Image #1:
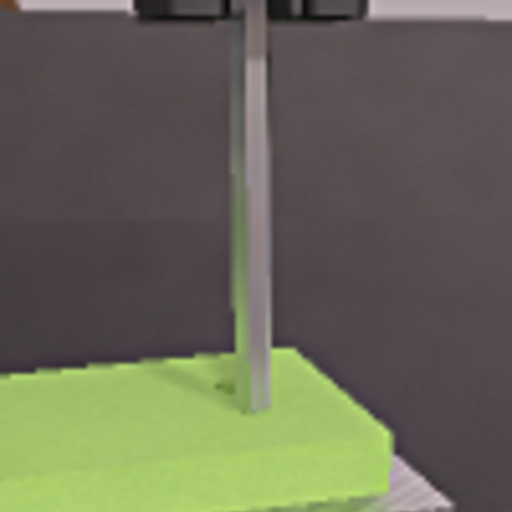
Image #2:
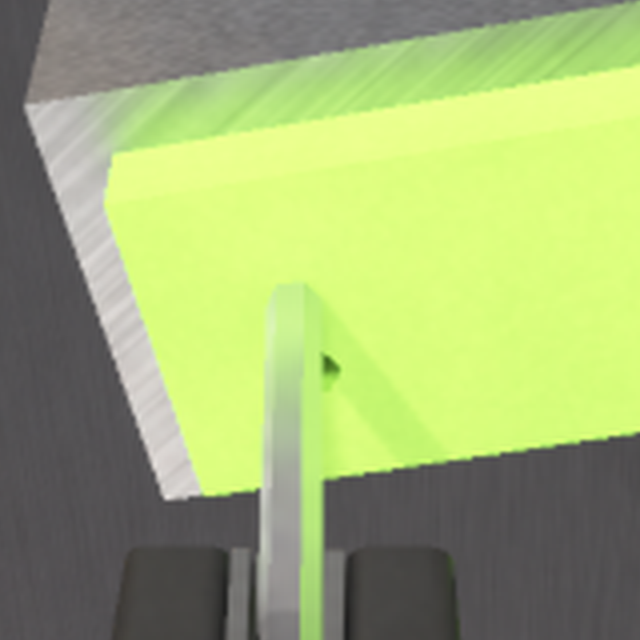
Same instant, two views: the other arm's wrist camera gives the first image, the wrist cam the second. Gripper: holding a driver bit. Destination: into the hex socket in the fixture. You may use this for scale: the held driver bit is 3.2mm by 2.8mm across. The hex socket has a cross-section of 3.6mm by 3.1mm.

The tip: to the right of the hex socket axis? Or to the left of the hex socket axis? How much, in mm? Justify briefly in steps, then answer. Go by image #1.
Tip at (254, 407), hex socket at (233, 387)
Gap along the axis ≈ 0.2 mm
Pushed straight in, it lands at (254, 409)
Its miss has a component of 21.0 px right
Scale that way ≈ 11.83 px/mm
Offset = 21.0 / 11.83 = 1.8 mm
Answer: right, 1.8 mm

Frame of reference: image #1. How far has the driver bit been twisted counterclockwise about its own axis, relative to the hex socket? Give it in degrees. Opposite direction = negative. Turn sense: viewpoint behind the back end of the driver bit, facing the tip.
-4

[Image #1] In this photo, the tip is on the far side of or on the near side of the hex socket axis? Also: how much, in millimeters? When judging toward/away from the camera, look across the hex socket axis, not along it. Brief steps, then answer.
Image #1: tip at (254, 407), hex socket at (233, 387)
Image #2: tip at (294, 301), hex socket at (311, 372)
Let g be the gap along the axis, d the offset away from image #1's camera, and s the offset to the right in image #1
s ≈ 1.8 mm
In image #1 it looks -1.6 mm out along the axis: 0.94 g + 0.34 d = -1.6
In image #2 it looks -4.0 mm out along the axis: 0.62 g + 0.78 d - 0.08 s = -4.0
Solving: g = 0.1 mm, d = -5.0 mm
Answer: near side, 5.0 mm

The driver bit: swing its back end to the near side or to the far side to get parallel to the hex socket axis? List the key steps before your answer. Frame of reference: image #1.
If it were straight, the driver bit would be seen about 69° from end-on
It's seen about 68° from end-on
Its back end leans 69 - 68 = 1° to the near side, so its tip points to the far side
Answer: far side

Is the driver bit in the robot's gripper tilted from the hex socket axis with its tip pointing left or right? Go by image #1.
right
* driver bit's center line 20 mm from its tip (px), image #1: (251, 163)
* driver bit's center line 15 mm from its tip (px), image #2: (291, 464)
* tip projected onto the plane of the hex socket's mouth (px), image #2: (294, 298)

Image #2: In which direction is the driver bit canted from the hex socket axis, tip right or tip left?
left

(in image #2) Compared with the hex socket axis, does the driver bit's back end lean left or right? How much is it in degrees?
right, 2°
